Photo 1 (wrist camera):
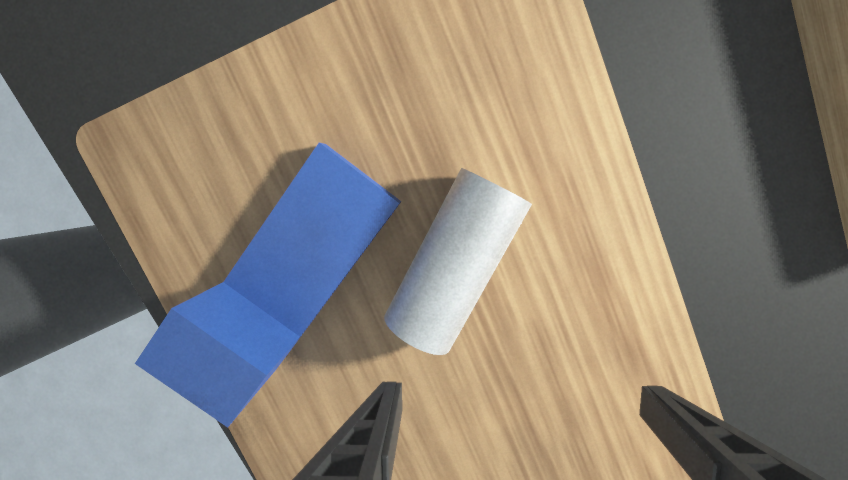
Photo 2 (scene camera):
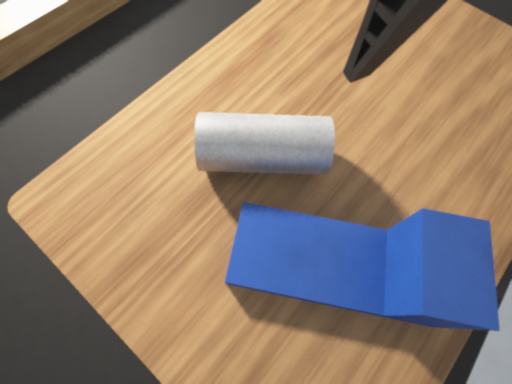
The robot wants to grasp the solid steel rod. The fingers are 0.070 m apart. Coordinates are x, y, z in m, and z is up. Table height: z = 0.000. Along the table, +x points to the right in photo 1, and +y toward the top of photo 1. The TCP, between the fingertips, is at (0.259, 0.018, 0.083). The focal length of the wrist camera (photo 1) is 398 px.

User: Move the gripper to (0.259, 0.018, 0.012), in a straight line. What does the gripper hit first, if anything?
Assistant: The solid steel rod

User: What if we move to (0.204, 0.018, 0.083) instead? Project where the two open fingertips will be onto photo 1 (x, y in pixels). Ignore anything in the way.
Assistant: (223, 392) and (452, 395)

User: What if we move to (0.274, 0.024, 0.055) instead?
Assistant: (451, 338) and (647, 340)

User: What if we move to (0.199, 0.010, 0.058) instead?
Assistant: (248, 373) and (436, 376)
